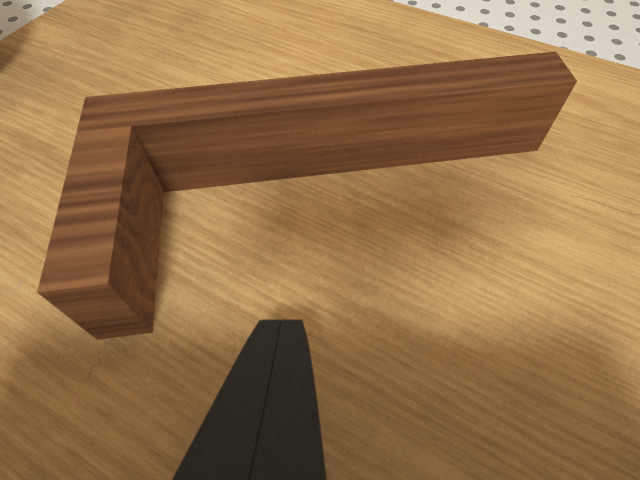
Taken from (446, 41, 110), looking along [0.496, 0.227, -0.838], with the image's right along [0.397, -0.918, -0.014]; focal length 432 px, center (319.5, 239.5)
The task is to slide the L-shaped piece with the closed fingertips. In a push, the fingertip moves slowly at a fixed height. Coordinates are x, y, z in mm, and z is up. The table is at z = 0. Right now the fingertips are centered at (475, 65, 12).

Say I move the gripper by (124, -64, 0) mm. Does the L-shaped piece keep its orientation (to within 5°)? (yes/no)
yes
